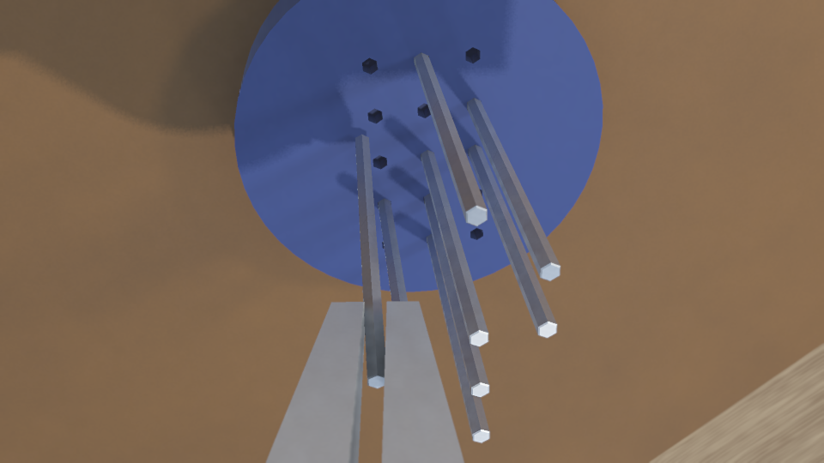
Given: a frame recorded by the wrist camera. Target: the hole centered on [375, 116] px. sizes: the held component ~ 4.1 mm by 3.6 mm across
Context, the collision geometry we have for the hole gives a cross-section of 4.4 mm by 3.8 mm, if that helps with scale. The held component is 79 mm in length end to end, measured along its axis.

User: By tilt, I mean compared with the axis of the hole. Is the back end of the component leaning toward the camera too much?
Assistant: No
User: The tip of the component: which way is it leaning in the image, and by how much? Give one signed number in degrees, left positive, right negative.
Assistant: -2.0°
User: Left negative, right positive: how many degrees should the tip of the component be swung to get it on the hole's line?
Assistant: -2.0°
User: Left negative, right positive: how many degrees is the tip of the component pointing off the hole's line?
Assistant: 2.0°
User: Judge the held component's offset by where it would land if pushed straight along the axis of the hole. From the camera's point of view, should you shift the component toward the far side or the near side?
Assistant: The near side
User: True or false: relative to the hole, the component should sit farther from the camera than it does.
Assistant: False
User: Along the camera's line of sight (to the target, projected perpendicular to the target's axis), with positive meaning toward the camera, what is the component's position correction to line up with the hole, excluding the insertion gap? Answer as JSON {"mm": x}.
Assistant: {"mm": 5}
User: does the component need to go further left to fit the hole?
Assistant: no
